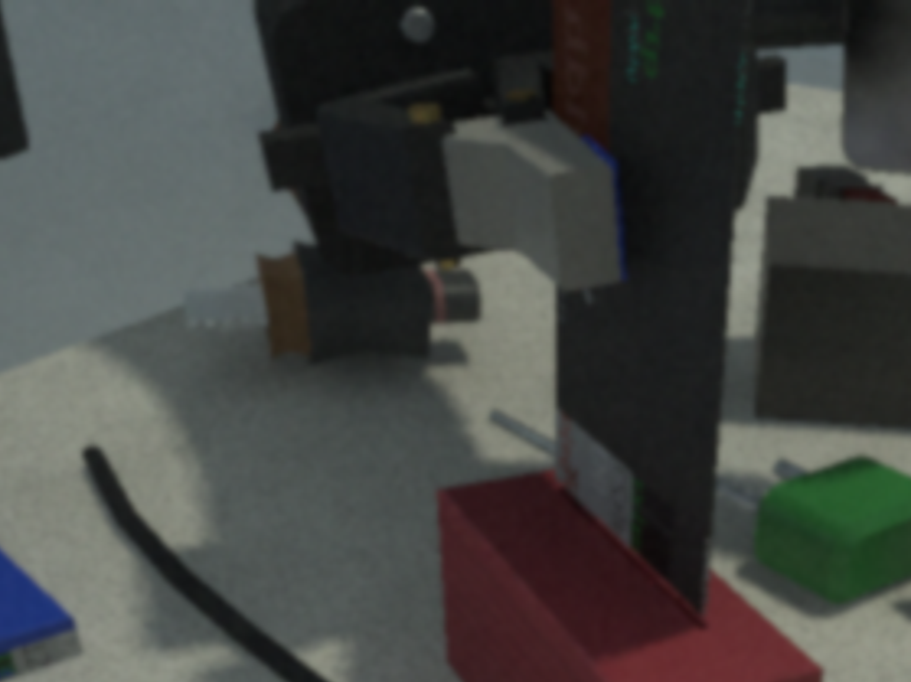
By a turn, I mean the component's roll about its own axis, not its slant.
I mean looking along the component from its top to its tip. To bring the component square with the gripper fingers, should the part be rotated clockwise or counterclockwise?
Clockwise
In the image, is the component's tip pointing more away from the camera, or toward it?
Away
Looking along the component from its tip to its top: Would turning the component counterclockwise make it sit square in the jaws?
Yes
